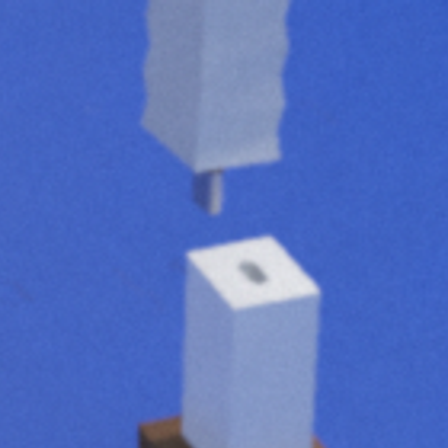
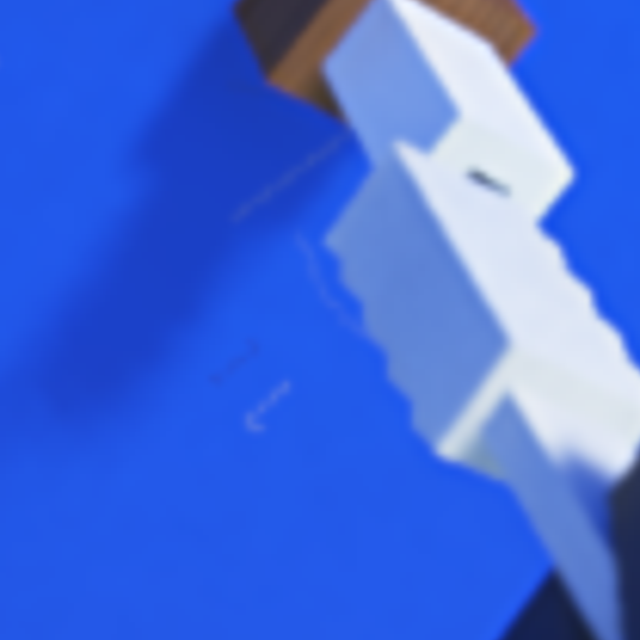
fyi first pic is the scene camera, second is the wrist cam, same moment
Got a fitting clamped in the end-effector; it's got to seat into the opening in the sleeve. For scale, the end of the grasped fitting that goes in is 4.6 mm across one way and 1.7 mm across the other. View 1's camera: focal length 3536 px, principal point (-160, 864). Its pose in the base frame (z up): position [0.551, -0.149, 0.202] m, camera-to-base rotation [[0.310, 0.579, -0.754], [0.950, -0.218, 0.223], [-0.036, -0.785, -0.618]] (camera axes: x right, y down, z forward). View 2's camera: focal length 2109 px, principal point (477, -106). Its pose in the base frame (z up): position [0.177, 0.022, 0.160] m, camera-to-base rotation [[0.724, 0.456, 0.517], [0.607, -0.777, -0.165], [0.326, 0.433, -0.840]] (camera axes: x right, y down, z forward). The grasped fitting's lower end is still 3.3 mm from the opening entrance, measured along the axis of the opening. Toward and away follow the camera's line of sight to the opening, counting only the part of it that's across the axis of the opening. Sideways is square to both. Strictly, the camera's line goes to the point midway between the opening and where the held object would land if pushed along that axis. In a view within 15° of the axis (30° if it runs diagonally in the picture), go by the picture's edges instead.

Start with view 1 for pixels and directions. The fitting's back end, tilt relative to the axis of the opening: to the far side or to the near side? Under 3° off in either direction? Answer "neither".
Far side
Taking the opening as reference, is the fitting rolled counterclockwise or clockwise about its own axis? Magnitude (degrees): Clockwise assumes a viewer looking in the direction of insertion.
Unclear from this view: somewhere between 23° clockwise and 9° counterclockwise. A closer look or another angle would help.
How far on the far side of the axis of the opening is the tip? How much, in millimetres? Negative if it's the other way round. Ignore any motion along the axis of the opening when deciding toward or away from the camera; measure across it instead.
7
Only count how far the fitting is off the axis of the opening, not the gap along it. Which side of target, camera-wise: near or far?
Far.
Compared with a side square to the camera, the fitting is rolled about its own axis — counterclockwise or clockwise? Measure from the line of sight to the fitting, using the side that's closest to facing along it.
Counterclockwise
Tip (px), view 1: (206, 205)
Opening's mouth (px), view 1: (252, 272)
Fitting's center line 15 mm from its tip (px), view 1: (214, 59)
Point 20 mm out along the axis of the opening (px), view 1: (260, 82)
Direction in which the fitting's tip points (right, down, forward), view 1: [0.00, 0.83, 0.55]
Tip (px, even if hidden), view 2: (403, 181)
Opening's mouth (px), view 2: (484, 188)
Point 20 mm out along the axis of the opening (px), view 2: (579, 347)
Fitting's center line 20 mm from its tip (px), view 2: (488, 327)
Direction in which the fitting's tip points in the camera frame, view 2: [-0.31, -0.36, 0.88]
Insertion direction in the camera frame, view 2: [-0.33, -0.43, 0.84]
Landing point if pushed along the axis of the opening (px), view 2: (390, 158)
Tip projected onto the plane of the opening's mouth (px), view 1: (205, 235)
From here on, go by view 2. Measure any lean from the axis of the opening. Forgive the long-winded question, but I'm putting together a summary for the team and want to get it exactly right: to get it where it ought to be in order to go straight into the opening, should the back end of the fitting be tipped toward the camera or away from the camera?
Away
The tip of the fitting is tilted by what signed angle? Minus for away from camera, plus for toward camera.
-5°
